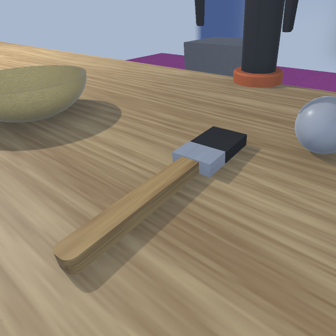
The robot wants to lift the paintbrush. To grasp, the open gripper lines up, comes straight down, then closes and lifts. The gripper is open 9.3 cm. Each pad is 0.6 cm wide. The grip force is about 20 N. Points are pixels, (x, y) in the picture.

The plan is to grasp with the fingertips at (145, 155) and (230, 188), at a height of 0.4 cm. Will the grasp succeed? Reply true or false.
true
